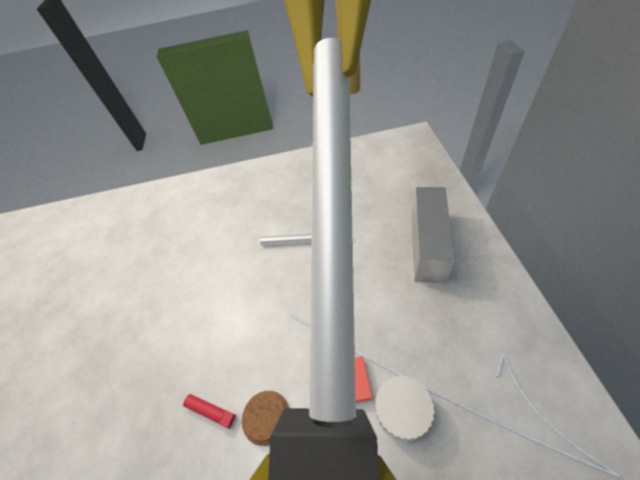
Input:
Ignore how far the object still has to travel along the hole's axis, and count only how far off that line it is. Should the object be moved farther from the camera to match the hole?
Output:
Yes

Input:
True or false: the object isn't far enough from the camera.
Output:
True
